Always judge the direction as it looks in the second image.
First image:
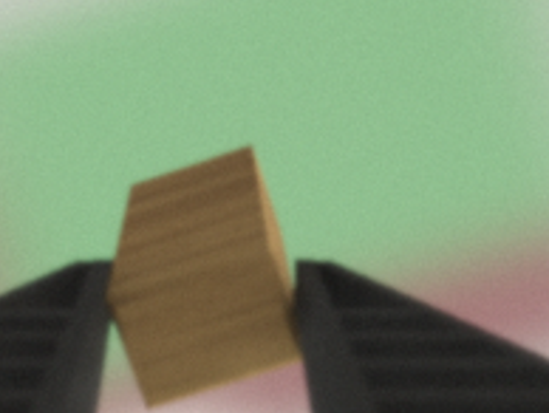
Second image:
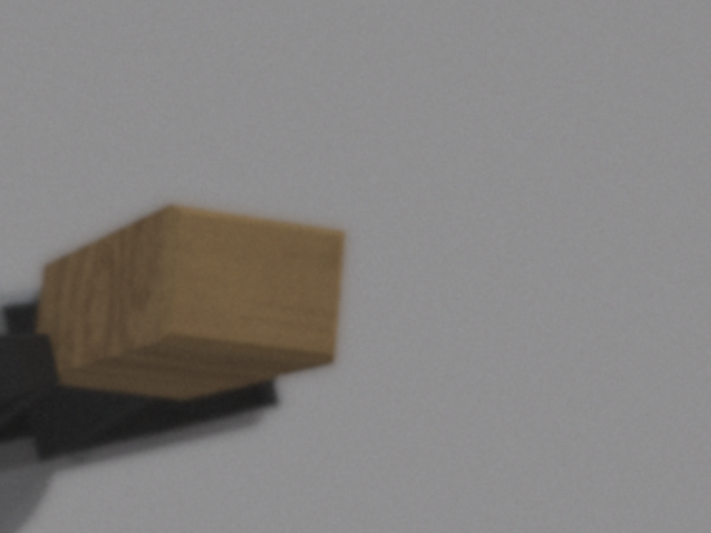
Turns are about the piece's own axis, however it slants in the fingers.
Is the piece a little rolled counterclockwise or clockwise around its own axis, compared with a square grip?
clockwise

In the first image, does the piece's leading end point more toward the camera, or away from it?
away

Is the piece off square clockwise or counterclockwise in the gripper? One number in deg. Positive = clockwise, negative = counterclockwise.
19
